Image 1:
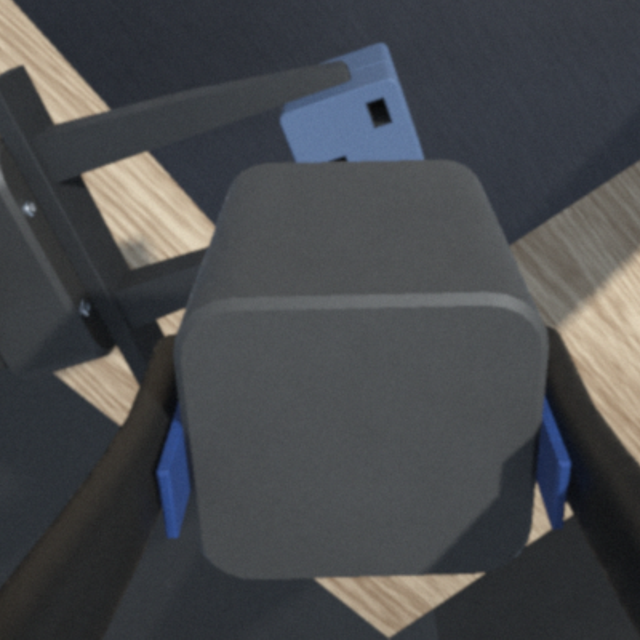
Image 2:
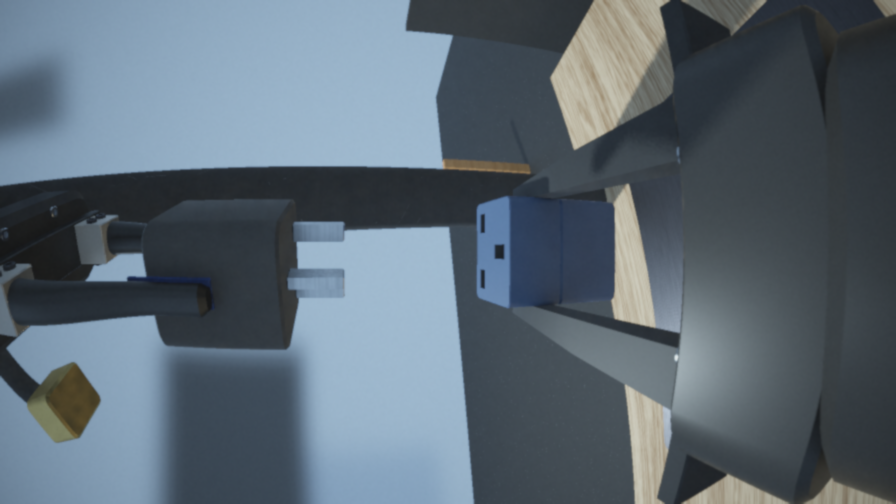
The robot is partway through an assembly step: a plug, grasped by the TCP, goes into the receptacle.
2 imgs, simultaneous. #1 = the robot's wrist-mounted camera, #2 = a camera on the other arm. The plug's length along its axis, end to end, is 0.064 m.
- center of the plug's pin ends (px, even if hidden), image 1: (354, 226)
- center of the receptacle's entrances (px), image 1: (358, 160)
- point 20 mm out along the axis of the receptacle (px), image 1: (360, 189)
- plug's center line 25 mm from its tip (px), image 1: (357, 290)
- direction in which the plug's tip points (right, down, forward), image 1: [-0.01, -0.36, 0.93]
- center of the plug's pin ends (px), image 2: (344, 270)
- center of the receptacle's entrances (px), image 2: (491, 251)
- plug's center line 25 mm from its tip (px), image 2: (273, 270)
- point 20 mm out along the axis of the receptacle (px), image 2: (439, 251)
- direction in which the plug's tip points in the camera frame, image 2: [0.97, 0.00, 0.24]
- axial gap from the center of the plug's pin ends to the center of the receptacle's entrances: 53.8 mm
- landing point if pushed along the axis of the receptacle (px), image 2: (491, 268)
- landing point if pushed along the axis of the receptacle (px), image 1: (351, 139)

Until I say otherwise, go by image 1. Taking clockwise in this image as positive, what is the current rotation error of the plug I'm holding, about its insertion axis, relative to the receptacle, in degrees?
+18°

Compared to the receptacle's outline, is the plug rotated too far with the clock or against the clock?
with

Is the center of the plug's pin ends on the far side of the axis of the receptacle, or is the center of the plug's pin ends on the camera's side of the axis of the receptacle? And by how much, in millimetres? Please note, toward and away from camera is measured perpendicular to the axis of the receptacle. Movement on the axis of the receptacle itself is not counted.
6.1 mm to the camera's side
